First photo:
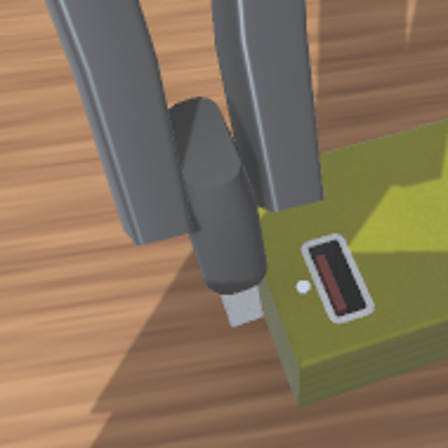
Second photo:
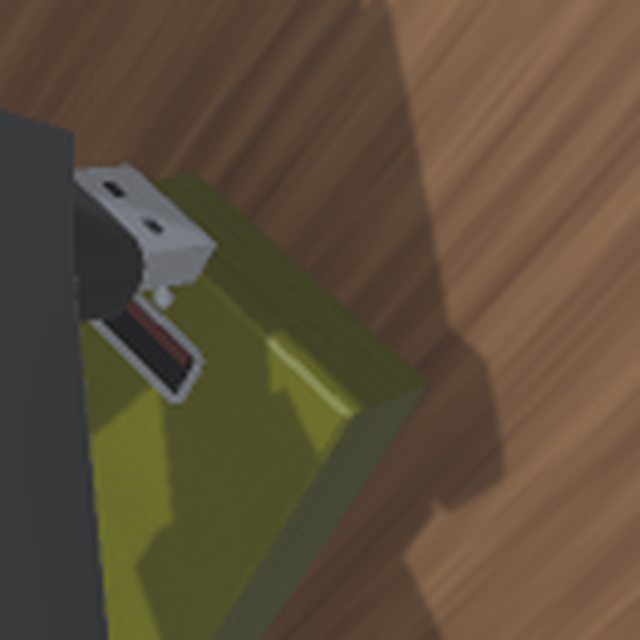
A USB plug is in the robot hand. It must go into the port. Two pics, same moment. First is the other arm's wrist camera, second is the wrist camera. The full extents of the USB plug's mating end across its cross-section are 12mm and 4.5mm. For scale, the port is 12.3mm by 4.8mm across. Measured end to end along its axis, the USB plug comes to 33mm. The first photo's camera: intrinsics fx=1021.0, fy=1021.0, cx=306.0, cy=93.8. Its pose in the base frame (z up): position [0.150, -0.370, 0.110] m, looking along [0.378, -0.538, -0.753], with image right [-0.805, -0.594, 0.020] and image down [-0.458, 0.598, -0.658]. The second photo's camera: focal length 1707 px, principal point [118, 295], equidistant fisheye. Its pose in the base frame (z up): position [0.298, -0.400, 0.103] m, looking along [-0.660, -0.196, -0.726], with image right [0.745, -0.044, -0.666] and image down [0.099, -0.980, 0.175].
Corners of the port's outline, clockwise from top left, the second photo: [113, 279], [196, 359], [176, 396], [95, 316]
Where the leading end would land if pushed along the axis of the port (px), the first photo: [236, 309]
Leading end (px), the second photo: [162, 223]
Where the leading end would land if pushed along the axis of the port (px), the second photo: [207, 213]
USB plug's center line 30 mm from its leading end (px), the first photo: [205, 157]
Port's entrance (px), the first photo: [336, 277]
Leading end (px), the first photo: [234, 285]
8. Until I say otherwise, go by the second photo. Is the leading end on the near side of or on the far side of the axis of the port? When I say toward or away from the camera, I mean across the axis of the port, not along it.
Near side
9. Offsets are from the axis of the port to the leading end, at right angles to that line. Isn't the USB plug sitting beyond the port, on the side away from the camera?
No
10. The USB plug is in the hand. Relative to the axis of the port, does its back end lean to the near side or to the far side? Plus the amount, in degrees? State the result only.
Near side, 4°
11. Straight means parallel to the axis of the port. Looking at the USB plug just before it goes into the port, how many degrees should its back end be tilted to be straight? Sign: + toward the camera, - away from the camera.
-4°
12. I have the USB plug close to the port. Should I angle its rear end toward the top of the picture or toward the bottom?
Bottom
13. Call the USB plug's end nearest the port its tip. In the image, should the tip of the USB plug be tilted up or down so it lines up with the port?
up
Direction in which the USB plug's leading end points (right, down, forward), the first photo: [0.06, 0.63, 0.77]
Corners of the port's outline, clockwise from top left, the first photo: [307, 247], [337, 239], [368, 308], [336, 318]
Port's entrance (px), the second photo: [144, 337]
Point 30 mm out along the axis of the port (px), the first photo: [347, 150]
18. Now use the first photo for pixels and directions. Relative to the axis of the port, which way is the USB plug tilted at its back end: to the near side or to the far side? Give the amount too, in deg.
Near side, 2°
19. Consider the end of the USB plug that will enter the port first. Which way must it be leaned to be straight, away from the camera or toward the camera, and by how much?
Toward the camera, 2°
